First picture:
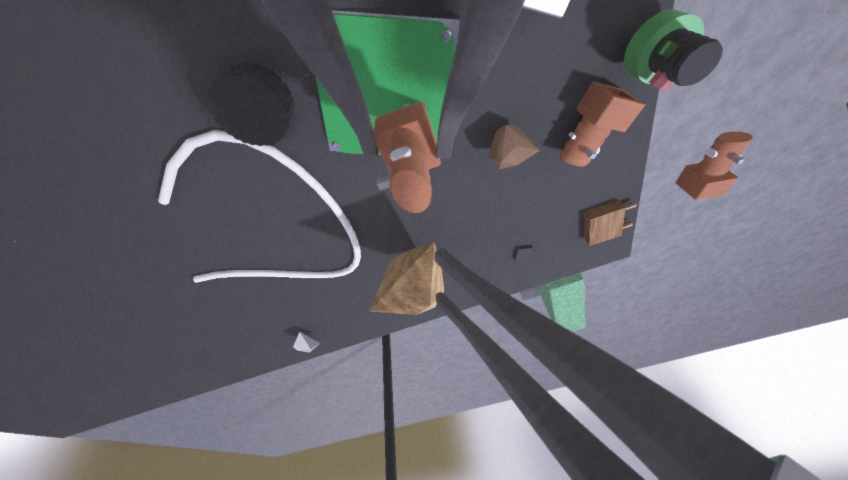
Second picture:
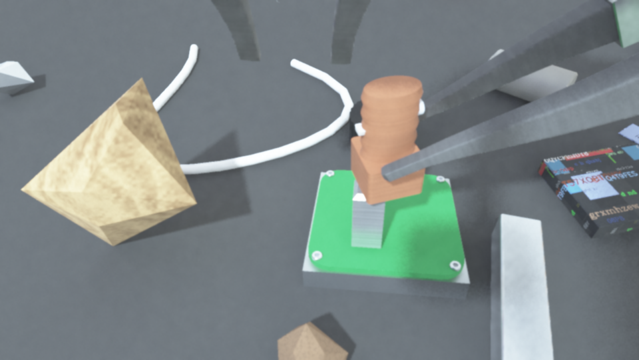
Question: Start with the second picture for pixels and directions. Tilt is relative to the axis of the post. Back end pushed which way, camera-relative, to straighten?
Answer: Away from the camera.
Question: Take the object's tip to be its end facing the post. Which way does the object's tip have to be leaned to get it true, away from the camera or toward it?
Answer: Toward
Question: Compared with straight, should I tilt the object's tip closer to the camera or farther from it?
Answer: Closer to the camera.
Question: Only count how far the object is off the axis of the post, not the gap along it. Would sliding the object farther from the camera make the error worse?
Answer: Yes
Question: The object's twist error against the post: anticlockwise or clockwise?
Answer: The twist error is anticlockwise.
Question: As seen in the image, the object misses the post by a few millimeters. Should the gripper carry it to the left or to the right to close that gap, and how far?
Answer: To the left, 7 mm
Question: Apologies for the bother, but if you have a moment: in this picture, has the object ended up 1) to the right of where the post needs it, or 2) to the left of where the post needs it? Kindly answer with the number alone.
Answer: 1
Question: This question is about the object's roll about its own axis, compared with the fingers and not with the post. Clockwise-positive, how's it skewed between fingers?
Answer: -19°
